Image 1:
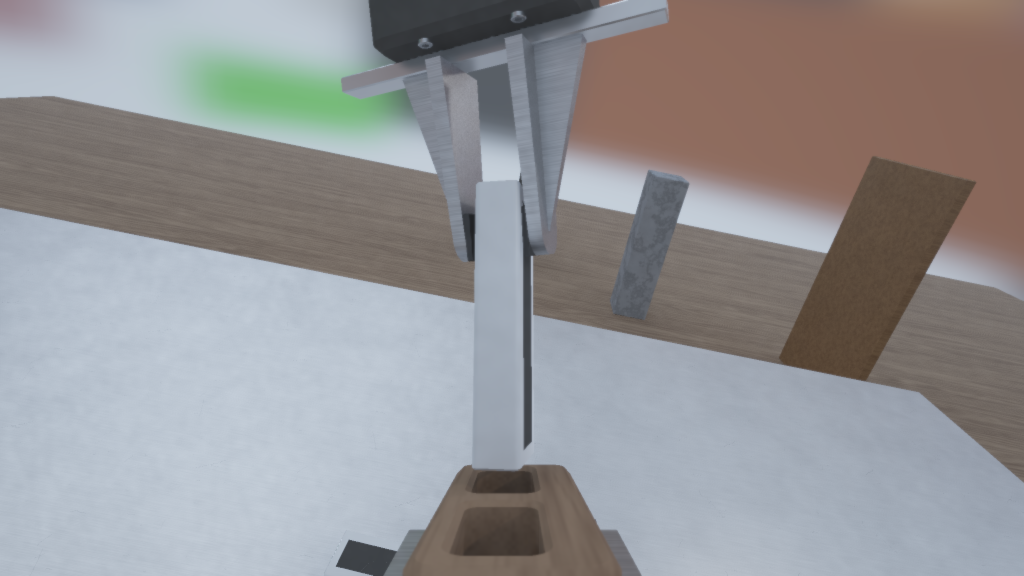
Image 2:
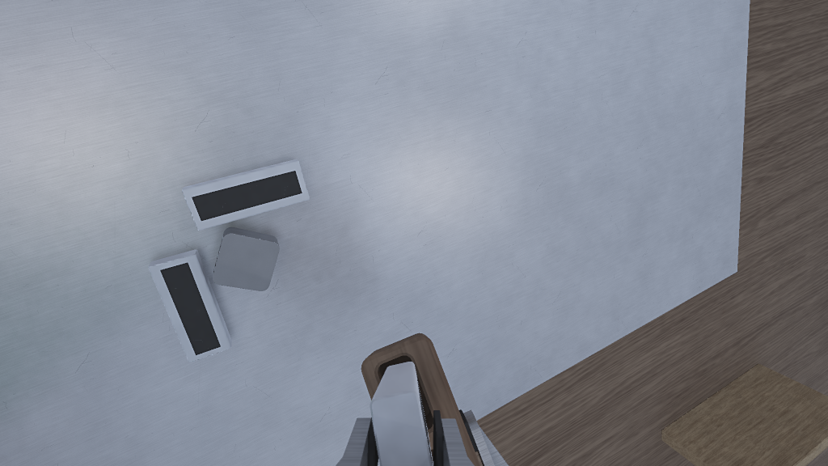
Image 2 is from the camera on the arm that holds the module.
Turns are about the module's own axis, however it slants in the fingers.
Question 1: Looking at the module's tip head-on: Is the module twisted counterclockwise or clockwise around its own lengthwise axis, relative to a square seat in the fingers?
Clockwise
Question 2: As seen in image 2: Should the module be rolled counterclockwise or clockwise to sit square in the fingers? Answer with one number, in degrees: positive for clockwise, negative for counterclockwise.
12.5
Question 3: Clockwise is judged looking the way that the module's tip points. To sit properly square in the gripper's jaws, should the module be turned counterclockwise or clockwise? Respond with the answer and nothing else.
Clockwise
